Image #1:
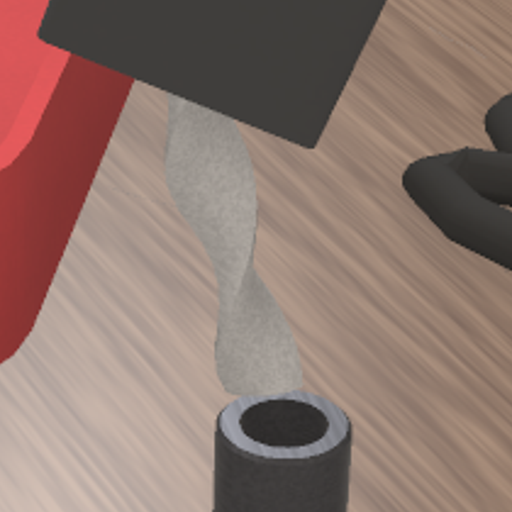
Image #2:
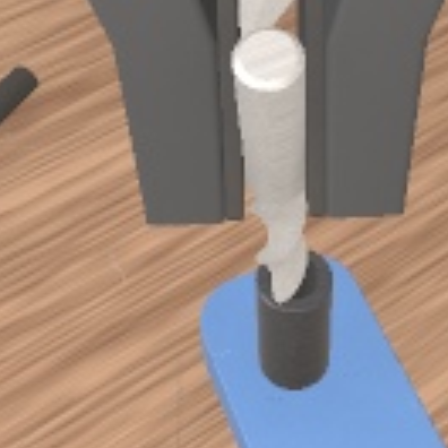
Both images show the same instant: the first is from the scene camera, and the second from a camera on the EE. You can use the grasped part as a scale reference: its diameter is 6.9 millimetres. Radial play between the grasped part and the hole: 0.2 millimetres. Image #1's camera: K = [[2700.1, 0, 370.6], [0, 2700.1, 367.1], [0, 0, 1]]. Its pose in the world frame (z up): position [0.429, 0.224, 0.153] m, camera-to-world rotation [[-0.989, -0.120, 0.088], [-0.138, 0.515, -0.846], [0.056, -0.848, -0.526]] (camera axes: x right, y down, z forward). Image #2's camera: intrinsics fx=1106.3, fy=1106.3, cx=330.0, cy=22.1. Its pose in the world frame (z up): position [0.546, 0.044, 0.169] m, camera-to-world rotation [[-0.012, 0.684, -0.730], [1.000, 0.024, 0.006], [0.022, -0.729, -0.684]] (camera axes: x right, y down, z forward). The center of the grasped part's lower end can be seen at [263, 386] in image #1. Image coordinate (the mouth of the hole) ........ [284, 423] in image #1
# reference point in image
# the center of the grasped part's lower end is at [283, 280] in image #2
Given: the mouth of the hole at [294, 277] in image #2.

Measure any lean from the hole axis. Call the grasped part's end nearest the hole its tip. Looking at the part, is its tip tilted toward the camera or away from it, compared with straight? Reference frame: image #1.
toward
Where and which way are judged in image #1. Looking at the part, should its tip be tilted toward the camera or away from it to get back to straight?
away
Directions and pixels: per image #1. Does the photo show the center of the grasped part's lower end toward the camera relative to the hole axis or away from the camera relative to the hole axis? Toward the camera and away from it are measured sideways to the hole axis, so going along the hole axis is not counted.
away
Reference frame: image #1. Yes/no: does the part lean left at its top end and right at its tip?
yes
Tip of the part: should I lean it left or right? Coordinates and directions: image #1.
Left.
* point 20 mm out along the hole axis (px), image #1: [294, 208]
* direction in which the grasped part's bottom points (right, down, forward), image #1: [0.20, 0.85, 0.48]
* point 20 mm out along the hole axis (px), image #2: [294, 191]
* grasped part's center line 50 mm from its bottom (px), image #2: [272, 120]
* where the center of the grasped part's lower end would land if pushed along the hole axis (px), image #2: [283, 289]
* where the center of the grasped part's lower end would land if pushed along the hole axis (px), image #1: [262, 410]
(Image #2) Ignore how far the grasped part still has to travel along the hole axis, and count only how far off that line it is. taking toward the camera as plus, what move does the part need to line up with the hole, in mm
-2.0 mm
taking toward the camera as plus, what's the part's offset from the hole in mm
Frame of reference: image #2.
+2.0 mm
